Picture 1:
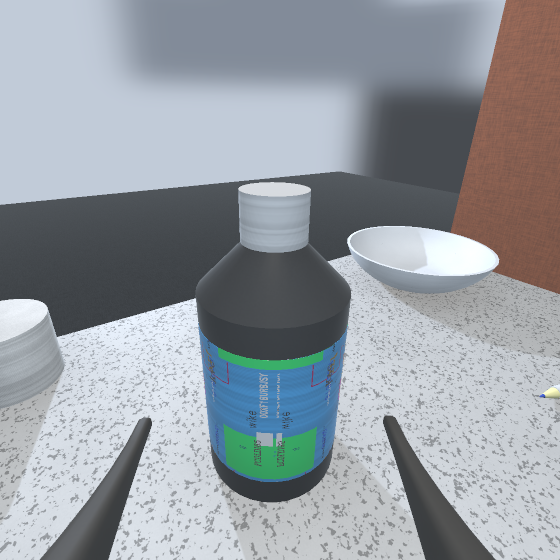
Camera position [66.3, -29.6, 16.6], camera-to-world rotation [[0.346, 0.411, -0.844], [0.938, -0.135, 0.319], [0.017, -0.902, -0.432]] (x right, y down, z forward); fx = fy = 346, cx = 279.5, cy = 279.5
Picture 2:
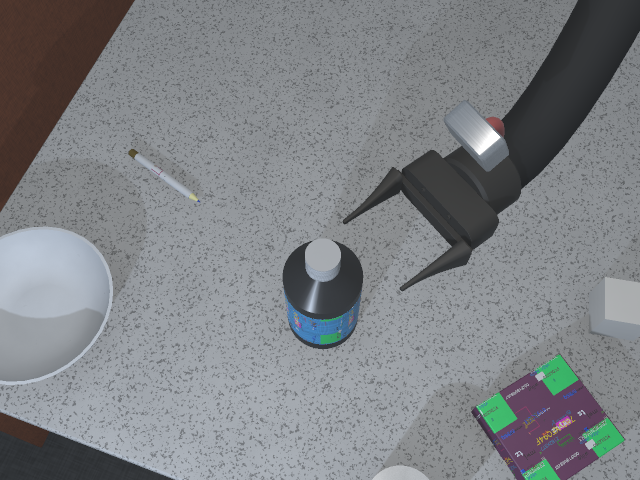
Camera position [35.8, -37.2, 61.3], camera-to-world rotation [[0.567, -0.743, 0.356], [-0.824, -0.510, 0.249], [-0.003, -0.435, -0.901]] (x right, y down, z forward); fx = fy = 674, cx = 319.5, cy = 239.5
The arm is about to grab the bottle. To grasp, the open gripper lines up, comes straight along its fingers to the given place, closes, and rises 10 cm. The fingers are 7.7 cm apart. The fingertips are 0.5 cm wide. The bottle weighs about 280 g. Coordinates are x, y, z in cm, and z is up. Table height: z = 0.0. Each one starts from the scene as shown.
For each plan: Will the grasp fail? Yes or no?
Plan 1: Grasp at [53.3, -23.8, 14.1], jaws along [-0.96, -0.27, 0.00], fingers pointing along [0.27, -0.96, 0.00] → Yes
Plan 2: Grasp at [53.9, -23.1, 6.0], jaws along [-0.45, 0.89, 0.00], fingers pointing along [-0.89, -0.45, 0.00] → Yes
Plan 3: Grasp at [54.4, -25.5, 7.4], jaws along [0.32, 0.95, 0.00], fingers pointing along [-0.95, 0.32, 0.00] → No
